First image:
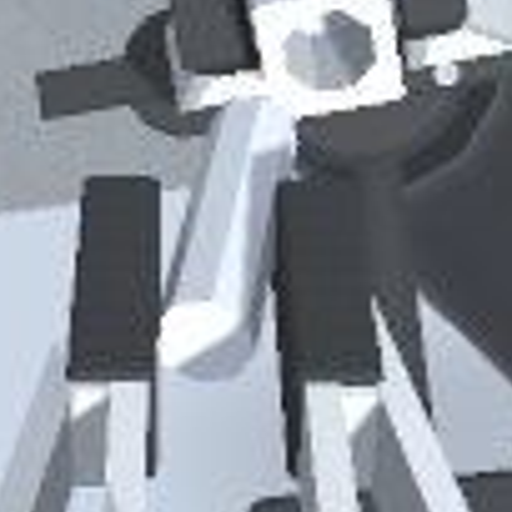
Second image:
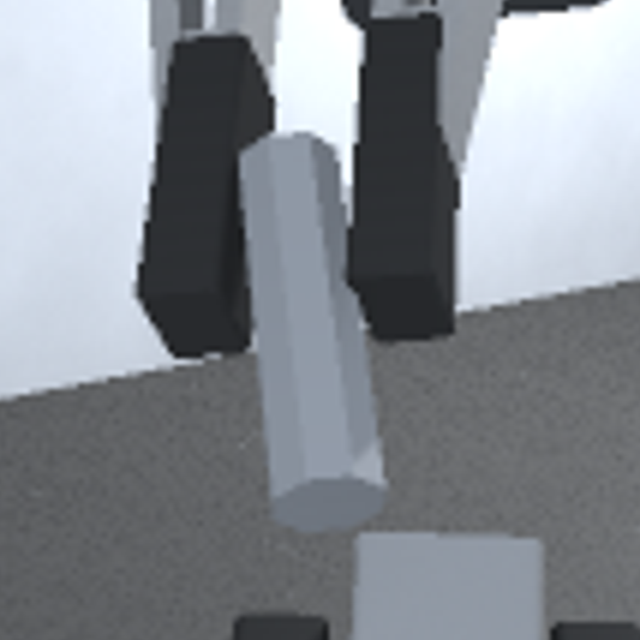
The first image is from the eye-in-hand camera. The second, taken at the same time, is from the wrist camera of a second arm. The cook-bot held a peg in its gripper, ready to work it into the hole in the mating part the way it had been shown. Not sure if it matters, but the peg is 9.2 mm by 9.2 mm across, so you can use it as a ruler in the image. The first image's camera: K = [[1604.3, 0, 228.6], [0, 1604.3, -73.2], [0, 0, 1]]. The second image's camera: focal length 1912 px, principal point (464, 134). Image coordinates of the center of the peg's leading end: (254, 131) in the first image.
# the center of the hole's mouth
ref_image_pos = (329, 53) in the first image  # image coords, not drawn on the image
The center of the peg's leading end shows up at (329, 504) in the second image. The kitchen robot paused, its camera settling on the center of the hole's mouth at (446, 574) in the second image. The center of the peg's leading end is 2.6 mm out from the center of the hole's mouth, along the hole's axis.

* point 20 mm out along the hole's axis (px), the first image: (345, 150)
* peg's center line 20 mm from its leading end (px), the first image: (228, 241)
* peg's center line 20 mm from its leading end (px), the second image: (304, 300)
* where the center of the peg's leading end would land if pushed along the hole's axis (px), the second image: (326, 533)
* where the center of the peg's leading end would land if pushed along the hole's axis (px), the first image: (253, 119)
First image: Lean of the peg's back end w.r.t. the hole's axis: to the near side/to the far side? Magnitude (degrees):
0.7° to the far side
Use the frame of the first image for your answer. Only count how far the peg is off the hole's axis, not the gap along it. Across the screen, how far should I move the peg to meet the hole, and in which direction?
9 mm to the right
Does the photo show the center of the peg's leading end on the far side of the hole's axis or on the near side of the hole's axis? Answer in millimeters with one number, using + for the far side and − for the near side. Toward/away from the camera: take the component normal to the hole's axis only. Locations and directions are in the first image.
7
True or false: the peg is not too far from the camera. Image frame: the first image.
False
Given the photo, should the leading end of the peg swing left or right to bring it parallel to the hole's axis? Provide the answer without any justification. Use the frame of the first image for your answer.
left
